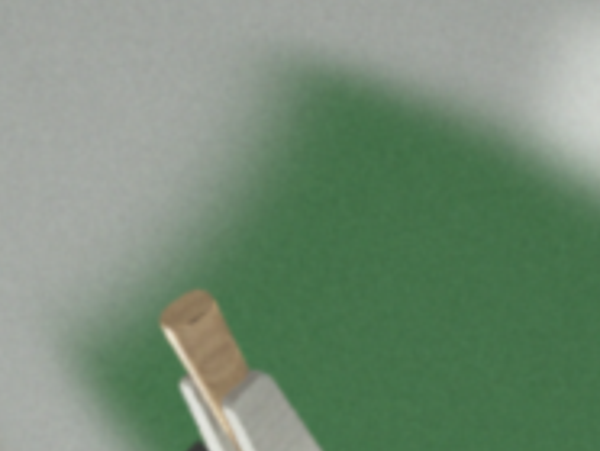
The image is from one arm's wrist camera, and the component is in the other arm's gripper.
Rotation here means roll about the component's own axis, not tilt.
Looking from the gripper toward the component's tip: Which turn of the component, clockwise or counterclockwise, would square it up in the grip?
clockwise

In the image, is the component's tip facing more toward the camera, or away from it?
toward

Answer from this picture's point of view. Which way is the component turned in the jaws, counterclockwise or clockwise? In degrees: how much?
15 degrees clockwise
